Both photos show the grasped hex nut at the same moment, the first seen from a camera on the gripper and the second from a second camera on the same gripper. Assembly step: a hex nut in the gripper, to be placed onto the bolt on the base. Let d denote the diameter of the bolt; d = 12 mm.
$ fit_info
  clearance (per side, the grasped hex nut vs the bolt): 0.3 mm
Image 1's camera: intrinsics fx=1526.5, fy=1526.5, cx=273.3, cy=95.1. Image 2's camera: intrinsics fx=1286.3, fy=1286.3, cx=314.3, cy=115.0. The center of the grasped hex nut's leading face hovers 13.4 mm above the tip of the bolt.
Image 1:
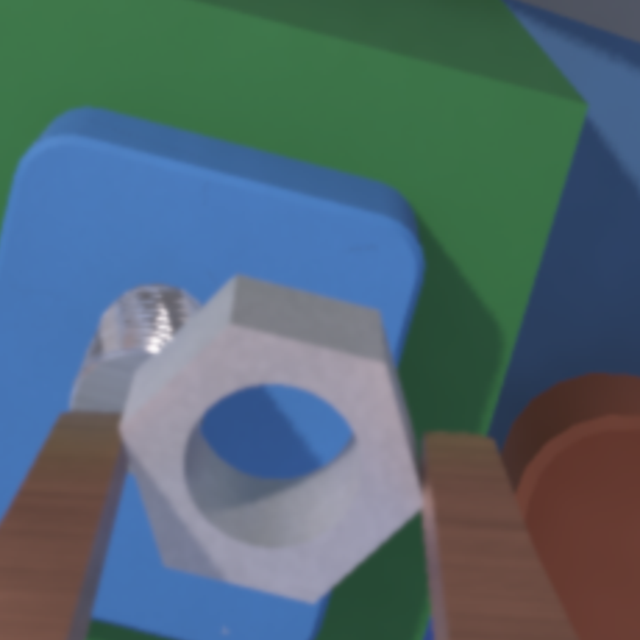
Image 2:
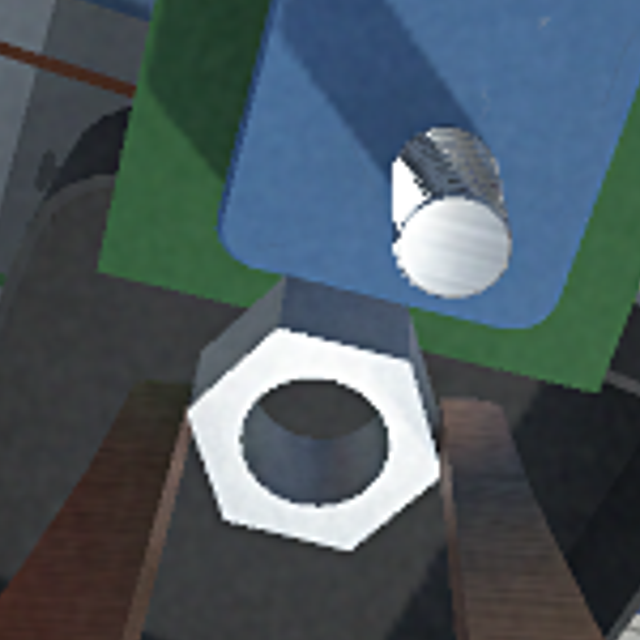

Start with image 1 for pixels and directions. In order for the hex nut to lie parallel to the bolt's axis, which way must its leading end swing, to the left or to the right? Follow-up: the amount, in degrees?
1° right
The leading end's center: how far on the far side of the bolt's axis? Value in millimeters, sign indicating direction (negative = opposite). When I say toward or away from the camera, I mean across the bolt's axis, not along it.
-9.1
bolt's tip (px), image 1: (134, 414)
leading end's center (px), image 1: (276, 404)
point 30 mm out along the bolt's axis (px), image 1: (79, 592)
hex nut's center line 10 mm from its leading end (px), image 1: (272, 465)
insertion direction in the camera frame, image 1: [0.04, -0.20, 0.98]
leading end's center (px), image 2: (320, 379)
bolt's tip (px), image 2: (454, 248)
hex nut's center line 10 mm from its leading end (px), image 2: (314, 441)
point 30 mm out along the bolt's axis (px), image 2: (476, 427)
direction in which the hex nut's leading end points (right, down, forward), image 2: [0.05, -0.33, 0.94]
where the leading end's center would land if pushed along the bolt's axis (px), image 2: (325, 305)
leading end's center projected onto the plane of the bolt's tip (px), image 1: (281, 342)
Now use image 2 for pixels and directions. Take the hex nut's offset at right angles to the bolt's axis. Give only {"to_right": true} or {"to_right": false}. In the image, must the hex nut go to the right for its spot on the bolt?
{"to_right": true}
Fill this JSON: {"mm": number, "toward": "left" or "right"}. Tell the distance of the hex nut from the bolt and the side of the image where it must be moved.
{"mm": 12.9, "toward": "right"}
